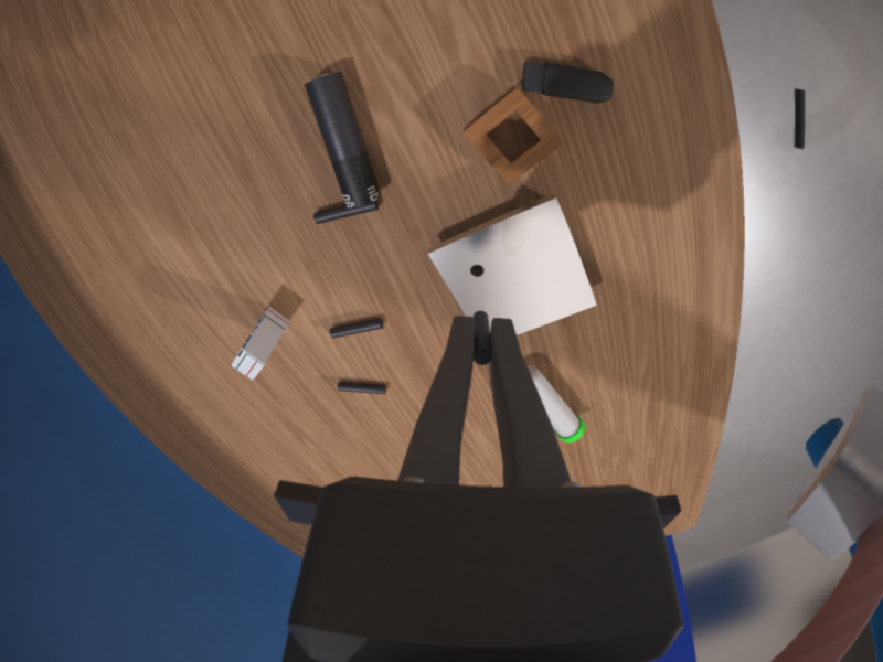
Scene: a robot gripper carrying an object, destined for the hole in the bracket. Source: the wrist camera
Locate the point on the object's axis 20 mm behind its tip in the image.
(481, 338)
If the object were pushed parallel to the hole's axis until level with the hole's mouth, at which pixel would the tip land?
(479, 276)
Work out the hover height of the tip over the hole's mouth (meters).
0.037
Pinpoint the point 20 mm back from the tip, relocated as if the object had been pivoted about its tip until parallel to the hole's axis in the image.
(481, 346)
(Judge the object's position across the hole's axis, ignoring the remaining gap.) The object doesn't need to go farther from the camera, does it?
No, it doesn't.
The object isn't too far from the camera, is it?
Yes, it is.
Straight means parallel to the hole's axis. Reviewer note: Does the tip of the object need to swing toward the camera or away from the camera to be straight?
The tip needs to swing 12° toward the camera.
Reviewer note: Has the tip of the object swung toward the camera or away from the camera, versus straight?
The tip has swung 12° away from the camera.
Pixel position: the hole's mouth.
(477, 270)
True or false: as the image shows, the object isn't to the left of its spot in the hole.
True
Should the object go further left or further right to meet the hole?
left
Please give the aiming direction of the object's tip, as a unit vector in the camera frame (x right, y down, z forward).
[0.07, -0.44, 0.90]
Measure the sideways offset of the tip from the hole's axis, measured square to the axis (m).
0.003
